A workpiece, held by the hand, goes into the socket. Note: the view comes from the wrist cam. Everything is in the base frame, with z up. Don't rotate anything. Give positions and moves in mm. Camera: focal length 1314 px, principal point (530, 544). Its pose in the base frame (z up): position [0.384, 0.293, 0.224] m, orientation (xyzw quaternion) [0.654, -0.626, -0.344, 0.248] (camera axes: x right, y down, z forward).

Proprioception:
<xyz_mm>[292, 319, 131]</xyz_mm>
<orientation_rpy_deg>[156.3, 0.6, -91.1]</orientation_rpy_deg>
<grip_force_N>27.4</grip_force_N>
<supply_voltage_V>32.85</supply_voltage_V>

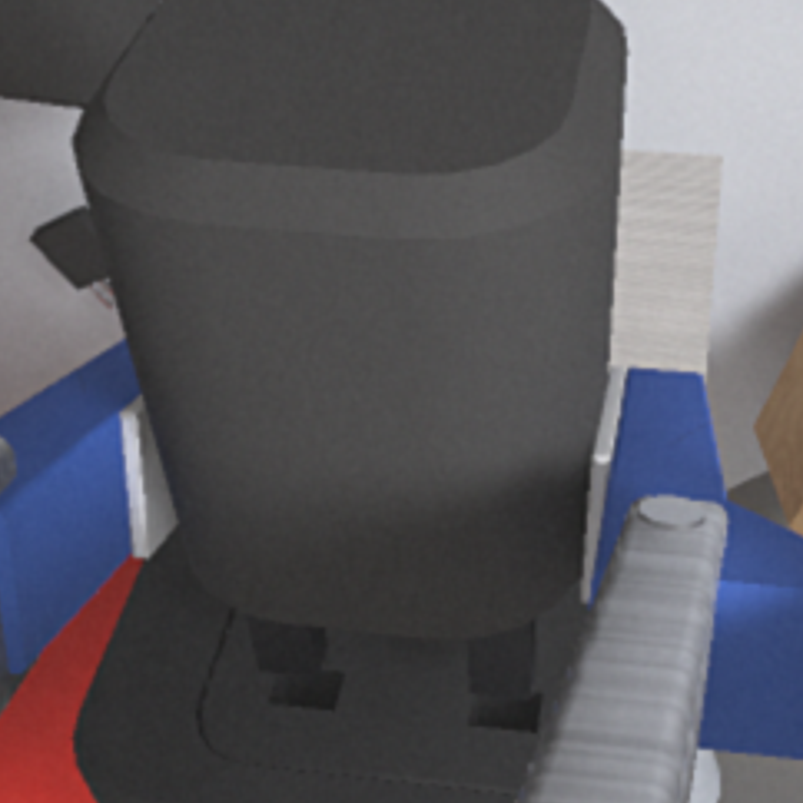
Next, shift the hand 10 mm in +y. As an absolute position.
[292, 329, 131]
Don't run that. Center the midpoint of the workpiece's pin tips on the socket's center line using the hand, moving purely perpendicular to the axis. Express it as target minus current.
[0, 0, -1]
